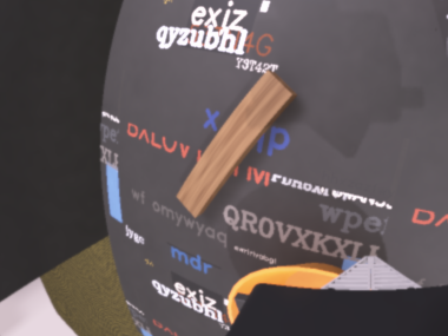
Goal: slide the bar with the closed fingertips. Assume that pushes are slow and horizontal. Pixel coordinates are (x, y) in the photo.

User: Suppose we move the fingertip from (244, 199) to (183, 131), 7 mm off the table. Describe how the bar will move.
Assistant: It slides, and turns clockwise by about 45° (seen from above).
